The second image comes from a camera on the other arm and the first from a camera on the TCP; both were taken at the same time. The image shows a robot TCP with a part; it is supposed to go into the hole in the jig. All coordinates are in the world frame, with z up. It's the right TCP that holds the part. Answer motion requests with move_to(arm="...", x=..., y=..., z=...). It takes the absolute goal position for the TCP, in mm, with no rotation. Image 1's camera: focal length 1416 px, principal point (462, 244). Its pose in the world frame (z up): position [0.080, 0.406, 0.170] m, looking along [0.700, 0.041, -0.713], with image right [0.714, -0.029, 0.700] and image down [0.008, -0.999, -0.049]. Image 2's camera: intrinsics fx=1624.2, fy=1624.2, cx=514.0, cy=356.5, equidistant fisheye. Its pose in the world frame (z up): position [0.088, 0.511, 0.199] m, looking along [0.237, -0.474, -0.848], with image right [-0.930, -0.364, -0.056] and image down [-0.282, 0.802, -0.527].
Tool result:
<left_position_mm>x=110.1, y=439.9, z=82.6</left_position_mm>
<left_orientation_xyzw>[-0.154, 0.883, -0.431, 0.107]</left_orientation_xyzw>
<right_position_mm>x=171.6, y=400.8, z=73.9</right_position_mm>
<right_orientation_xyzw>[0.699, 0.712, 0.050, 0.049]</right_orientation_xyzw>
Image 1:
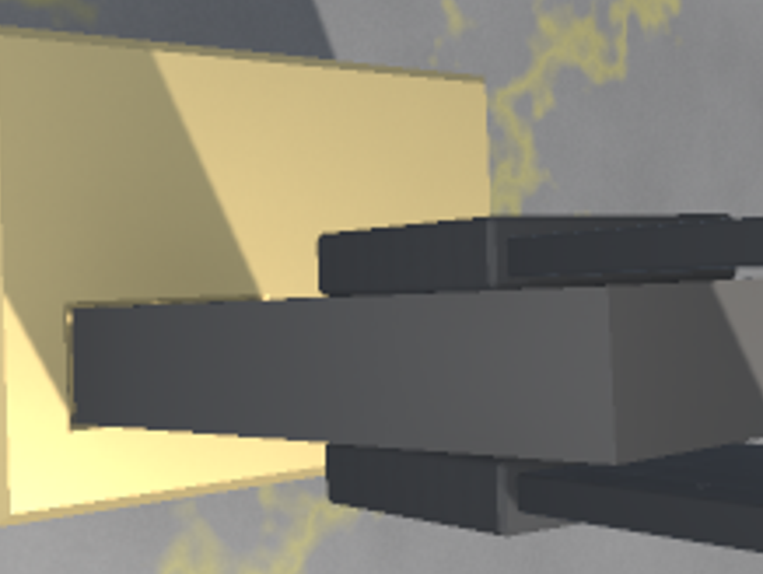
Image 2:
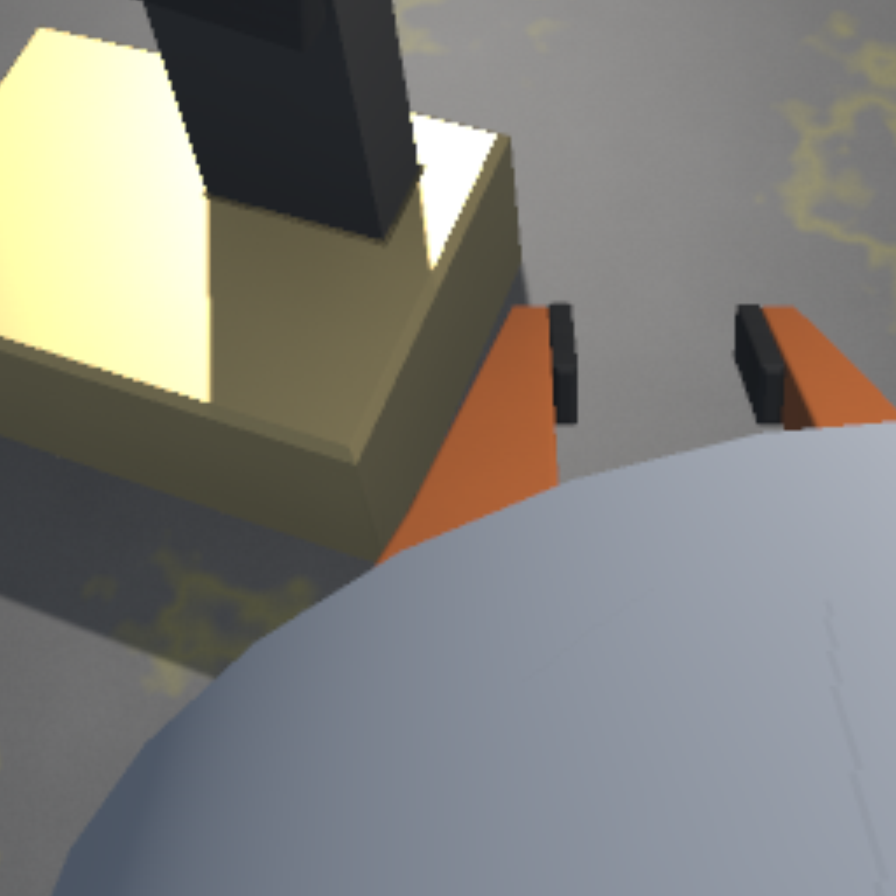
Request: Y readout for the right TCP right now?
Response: 400.8
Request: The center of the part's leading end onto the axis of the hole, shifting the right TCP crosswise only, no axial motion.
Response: move_to(arm="right", x=171.6, y=400.8, z=73.9)
